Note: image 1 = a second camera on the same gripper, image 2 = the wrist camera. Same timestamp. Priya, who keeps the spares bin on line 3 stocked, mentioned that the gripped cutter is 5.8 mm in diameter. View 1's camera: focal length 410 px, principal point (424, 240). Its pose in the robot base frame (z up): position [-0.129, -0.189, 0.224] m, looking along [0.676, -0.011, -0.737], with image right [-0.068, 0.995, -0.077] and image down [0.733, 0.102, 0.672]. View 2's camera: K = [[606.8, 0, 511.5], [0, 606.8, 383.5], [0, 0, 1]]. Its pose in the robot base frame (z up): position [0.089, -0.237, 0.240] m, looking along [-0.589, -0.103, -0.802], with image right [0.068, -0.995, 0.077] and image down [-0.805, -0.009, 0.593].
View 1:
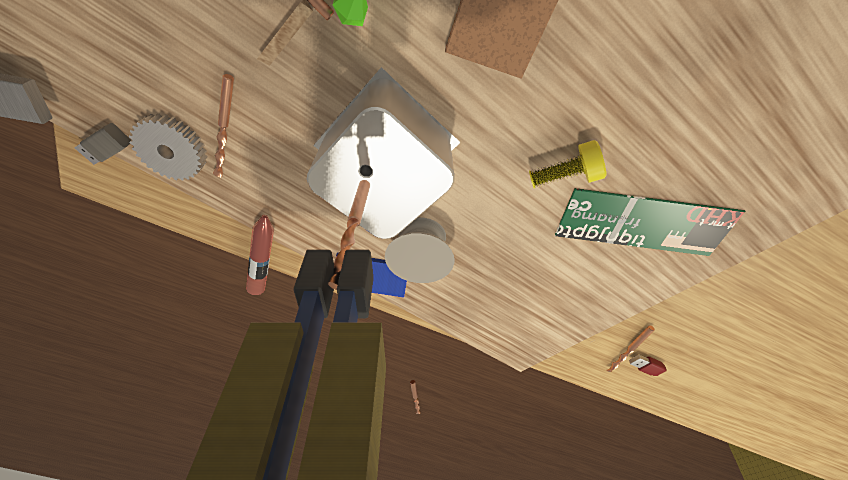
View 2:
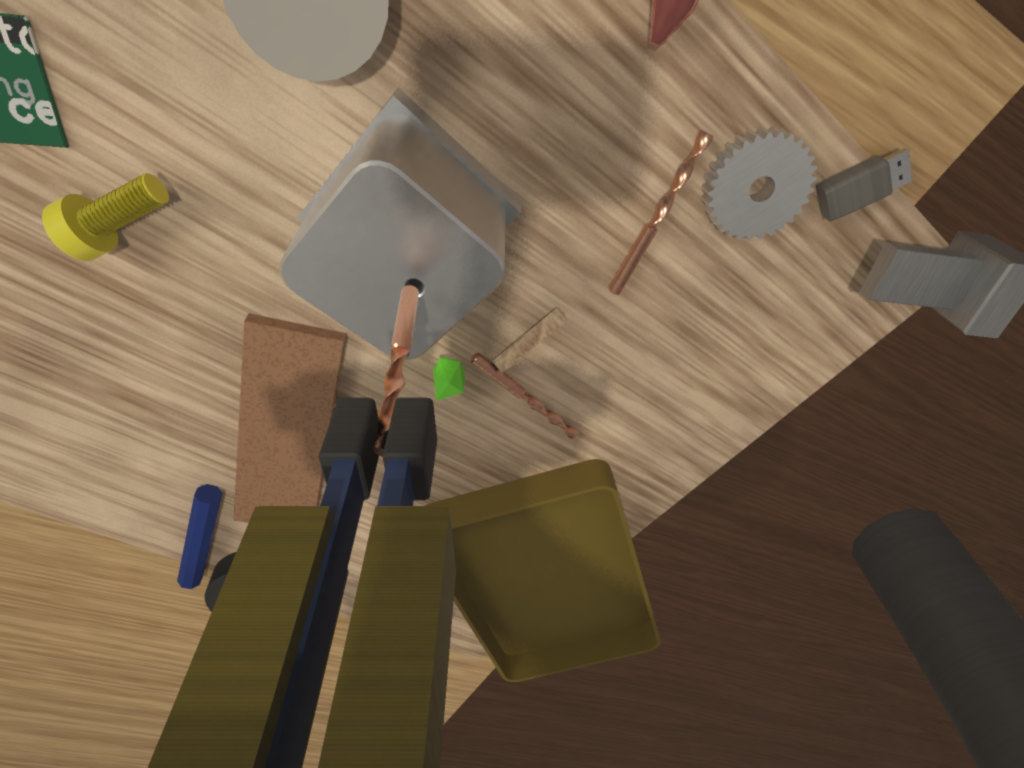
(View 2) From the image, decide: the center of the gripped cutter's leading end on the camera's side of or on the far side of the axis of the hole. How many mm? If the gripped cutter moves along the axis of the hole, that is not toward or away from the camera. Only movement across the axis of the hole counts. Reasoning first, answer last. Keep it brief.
View 2: leading end at (410, 291), hole at (414, 288)
View 1: leading end at (364, 184), hole at (365, 171)
Let g be the gap along the axis, d the offset away from view 2's camera, and s the offset to the right in view 2
s ≈ -0.9 mm
In view 2 it looks 1.6 mm out along the axis: 0.55 g + 0.84 d = 1.6
In view 1 it looks 6.2 mm out along the axis: 0.49 g - 0.87 d - 0.01 s = 6.2
Solving: g = 7.4 mm, d = -2.9 mm
Final answer: Camera's side, 2.9 mm
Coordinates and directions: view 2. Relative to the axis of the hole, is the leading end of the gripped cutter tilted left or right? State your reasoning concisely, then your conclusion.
Leading end at (410, 291)
50 mm back along its center line: (393, 390)
If it were straight, that would be at (387, 391)
The difference has a component of 6.1 px right
At about 3.73 px/mm, that's 6.1 / 3.73 = 1.6 mm
Its back end leans asin(1.6 / 50) = 2° that way, so its leading end points left
Final answer: Left
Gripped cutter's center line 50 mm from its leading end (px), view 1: (346, 246)
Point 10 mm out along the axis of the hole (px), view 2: (410, 304)
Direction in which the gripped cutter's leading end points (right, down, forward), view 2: [-0.03, -0.65, 0.76]
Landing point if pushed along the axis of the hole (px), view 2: (413, 280)
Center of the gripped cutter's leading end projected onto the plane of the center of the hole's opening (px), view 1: (366, 176)
